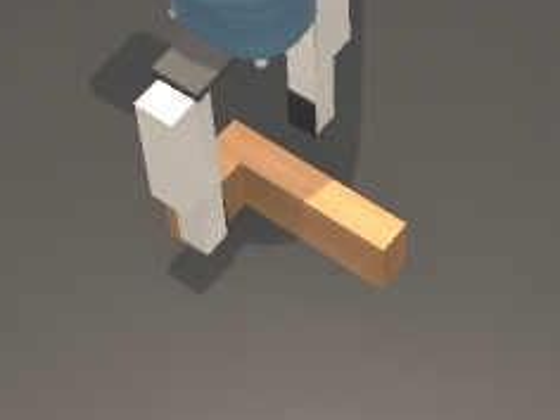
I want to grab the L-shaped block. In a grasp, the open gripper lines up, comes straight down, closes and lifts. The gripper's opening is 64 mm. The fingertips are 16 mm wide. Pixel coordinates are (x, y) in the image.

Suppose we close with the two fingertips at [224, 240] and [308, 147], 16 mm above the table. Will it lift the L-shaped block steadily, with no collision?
Yes.
